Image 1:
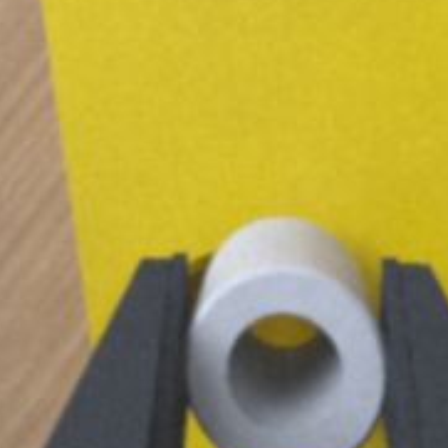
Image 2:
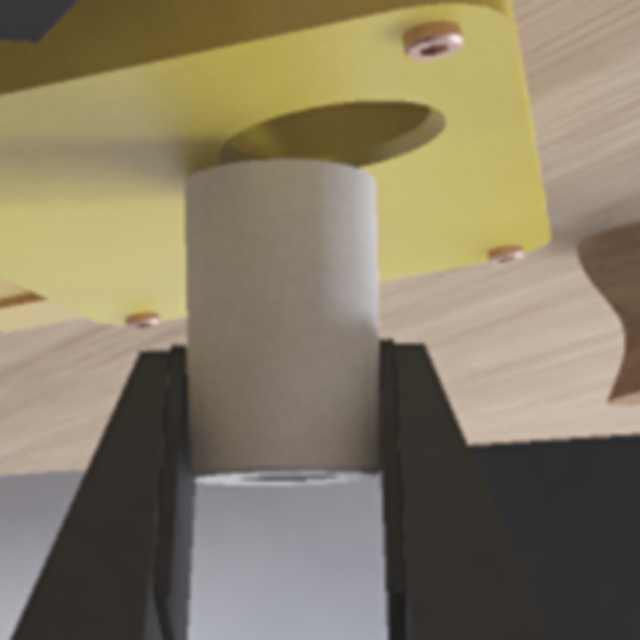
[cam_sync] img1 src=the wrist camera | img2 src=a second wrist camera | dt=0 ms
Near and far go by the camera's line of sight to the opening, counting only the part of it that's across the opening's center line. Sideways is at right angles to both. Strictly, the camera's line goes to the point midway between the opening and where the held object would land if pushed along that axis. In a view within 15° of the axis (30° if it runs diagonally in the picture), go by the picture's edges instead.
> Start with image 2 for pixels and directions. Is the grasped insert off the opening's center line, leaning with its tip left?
no

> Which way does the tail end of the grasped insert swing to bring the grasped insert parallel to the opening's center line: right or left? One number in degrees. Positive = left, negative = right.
-6.9

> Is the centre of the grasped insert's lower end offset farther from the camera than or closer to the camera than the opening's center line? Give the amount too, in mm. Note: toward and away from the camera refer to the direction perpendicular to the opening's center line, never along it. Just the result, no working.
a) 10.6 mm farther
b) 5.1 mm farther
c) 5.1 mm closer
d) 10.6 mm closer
b

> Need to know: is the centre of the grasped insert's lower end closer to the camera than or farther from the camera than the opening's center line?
farther
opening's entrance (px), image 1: [239, 342]
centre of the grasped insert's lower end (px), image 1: [284, 299]
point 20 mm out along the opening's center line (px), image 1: [203, 404]
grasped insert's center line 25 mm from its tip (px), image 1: [284, 368]
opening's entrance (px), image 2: [332, 140]
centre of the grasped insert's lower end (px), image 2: [279, 185]
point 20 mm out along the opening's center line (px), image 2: [366, 371]
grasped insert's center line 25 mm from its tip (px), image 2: [285, 466]
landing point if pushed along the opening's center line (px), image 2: [276, 166]
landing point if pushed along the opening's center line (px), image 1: [286, 295]
